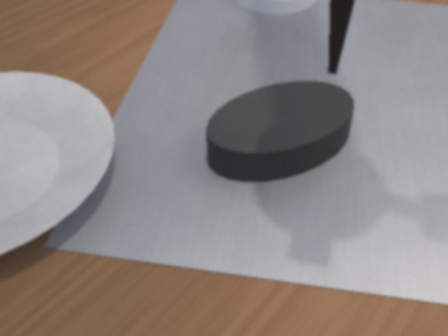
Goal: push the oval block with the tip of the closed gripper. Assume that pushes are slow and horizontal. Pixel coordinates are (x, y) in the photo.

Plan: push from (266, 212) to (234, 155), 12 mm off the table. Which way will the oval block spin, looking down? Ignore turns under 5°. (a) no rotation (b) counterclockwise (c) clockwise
c
